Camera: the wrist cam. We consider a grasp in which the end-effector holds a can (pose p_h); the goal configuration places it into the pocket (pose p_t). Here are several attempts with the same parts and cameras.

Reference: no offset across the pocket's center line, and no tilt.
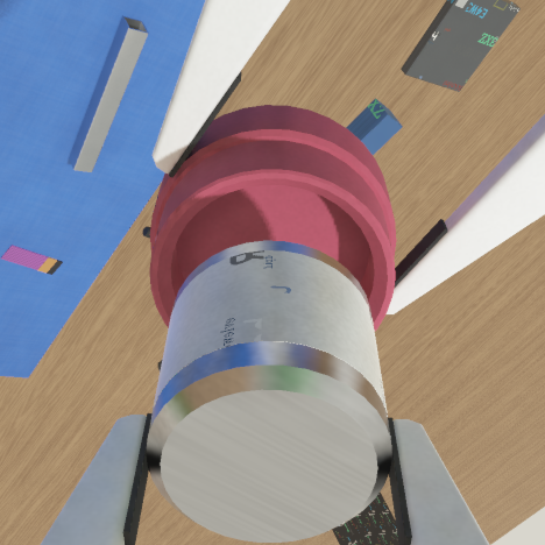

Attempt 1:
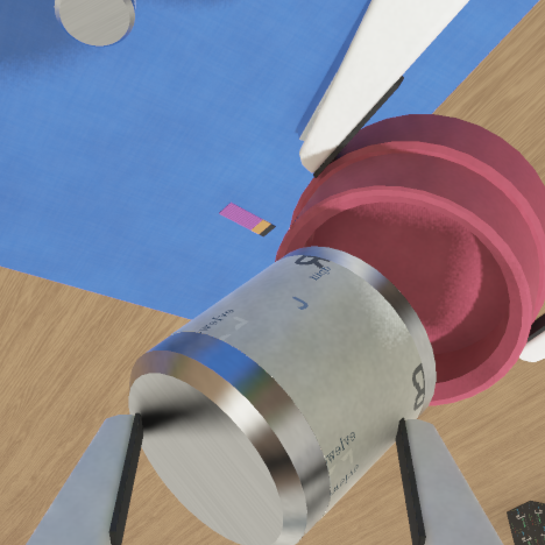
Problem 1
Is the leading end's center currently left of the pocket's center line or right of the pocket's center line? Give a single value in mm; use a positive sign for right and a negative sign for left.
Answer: -4
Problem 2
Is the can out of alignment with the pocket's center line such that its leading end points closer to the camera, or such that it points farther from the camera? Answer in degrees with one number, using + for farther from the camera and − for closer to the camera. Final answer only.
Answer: -7.4
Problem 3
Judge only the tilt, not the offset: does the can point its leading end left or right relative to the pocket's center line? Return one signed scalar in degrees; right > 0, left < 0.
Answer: 18.9
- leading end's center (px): (353, 334)
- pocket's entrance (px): (394, 307)
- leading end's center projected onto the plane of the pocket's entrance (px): (368, 303)
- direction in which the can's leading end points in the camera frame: [0.64, -0.51, 0.57]

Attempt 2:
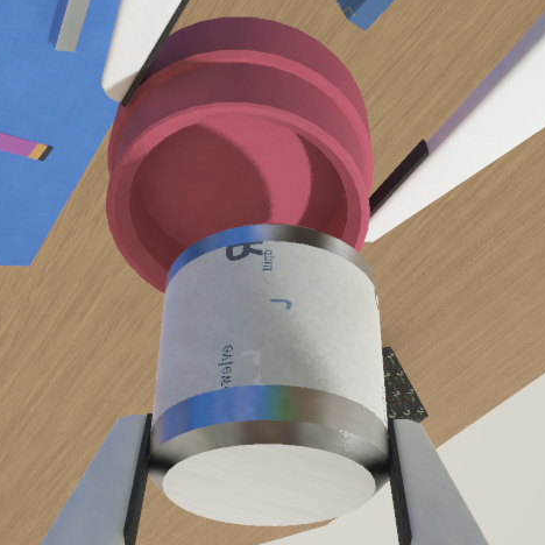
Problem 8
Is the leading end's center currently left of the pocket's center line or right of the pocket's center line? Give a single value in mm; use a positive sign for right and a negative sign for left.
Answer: 5
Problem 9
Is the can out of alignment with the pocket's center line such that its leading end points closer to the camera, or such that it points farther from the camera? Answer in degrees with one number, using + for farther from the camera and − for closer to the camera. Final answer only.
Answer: -10.8
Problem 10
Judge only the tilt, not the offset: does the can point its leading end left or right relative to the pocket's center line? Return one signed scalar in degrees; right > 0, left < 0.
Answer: -0.4
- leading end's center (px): (271, 283)
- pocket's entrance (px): (238, 222)
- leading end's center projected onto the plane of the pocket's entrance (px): (272, 234)
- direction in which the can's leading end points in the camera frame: [0.00, -0.85, 0.53]

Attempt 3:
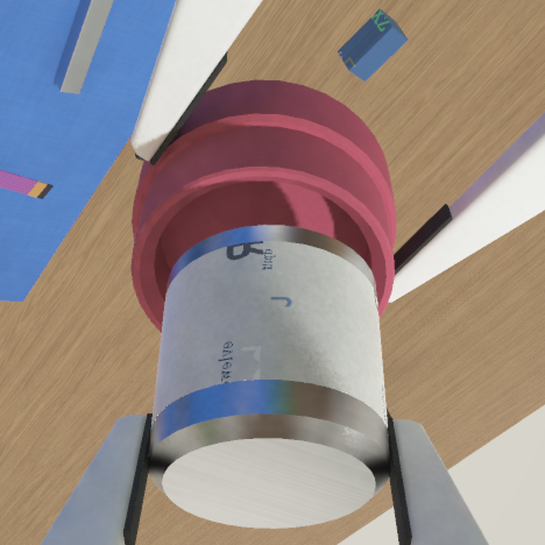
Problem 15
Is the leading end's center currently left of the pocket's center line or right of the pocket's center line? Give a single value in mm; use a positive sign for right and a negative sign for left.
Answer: 1
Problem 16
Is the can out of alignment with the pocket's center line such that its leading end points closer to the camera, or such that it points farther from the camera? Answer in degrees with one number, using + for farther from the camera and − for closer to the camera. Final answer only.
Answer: -11.2
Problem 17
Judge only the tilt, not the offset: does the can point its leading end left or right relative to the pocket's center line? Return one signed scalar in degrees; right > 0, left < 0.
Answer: -0.2
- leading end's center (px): (271, 286)
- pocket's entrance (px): (263, 282)
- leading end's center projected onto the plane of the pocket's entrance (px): (272, 267)
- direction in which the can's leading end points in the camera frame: [0.00, -0.83, 0.56]

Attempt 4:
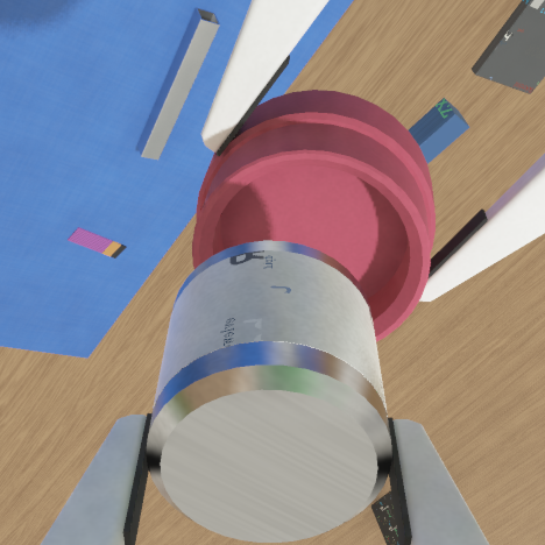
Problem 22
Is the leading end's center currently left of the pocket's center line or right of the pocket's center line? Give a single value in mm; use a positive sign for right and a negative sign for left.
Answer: -5
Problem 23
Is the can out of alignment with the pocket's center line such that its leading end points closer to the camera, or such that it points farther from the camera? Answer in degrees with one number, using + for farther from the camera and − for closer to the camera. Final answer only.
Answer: 0.7
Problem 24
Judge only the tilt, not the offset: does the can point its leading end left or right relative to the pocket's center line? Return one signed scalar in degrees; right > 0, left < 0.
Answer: -5.5
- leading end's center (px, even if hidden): (271, 320)
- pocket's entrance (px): (309, 264)
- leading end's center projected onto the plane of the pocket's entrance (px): (281, 266)
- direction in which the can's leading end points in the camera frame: [0.00, -0.60, 0.80]

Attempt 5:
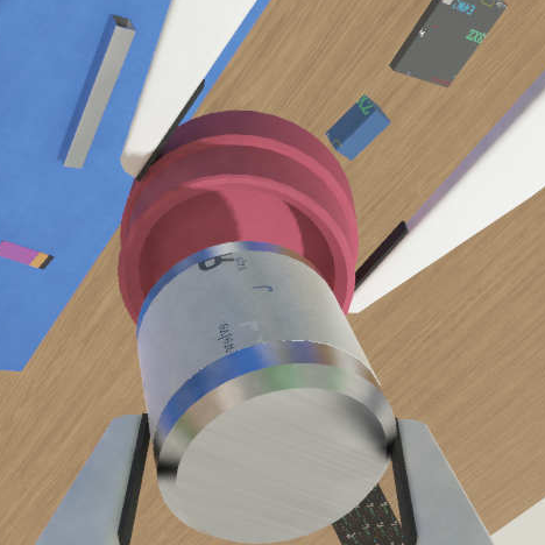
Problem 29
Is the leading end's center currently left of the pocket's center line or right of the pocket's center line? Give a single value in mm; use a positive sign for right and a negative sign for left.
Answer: 0
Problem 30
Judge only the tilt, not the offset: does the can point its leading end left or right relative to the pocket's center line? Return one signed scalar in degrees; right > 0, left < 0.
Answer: -13.3
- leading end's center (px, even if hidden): (235, 321)
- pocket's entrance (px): (236, 284)
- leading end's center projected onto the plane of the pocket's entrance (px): (239, 270)
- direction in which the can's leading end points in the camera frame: [-0.23, -0.60, 0.77]

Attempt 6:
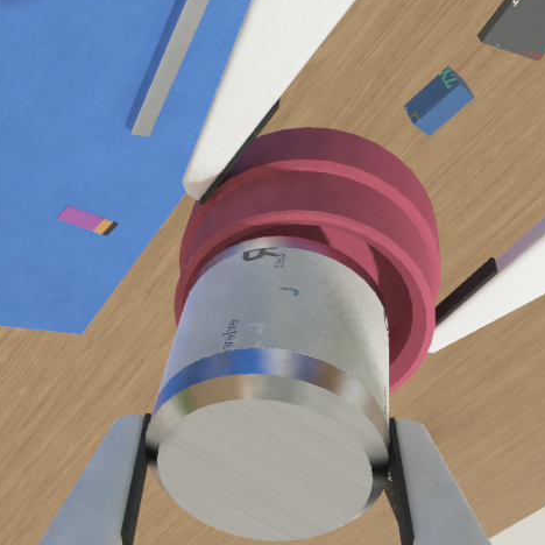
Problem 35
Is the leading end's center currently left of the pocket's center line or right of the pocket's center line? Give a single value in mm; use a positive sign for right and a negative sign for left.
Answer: -3
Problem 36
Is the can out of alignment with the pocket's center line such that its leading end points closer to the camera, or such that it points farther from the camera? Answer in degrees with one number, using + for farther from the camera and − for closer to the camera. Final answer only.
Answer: 0.0
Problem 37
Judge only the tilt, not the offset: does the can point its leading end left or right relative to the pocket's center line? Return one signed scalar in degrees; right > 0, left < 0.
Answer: 0.0
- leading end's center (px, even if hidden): (287, 313)
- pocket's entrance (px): (302, 325)
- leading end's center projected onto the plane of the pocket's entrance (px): (287, 312)
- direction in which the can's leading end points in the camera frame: [0.10, -0.65, 0.75]

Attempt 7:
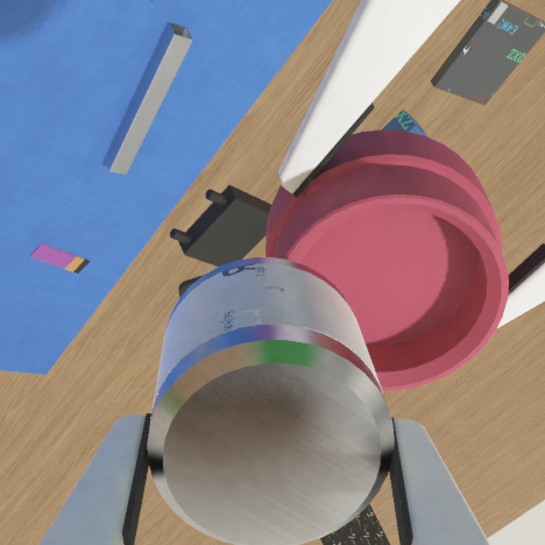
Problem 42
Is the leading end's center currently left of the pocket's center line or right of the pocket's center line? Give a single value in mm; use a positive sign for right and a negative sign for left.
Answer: -22
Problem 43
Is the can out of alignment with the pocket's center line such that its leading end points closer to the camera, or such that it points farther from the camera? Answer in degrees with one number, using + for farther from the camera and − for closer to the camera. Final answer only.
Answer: 10.6
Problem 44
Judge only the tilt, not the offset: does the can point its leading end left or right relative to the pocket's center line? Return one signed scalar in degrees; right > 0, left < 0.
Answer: -4.8
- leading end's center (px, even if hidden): (261, 344)
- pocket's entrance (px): (390, 302)
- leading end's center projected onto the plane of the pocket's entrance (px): (263, 296)
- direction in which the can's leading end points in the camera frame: [-0.06, -0.44, 0.90]
